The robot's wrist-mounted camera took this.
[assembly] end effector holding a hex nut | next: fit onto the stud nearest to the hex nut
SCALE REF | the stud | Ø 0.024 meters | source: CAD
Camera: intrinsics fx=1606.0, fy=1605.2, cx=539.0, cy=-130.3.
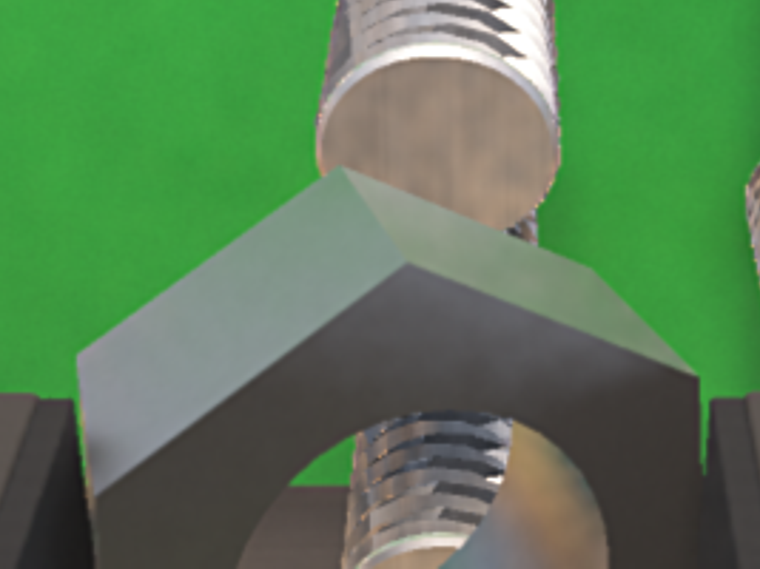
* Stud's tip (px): (437, 153)
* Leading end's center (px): (354, 449)
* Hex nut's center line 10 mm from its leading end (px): (385, 516)
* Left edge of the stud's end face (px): (321, 144)
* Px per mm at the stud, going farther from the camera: 8.8
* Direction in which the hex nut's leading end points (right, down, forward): [-0.32, -0.12, 0.94]
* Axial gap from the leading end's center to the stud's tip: 35.6 mm
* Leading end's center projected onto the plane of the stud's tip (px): (386, 169)
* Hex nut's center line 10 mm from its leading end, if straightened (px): (341, 557)
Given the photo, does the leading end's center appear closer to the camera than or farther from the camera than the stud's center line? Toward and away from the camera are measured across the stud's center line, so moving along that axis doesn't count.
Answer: Farther
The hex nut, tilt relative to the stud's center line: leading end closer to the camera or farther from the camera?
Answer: Farther
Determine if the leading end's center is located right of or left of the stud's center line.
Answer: Left
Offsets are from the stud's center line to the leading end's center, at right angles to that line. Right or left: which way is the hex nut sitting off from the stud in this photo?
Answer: left
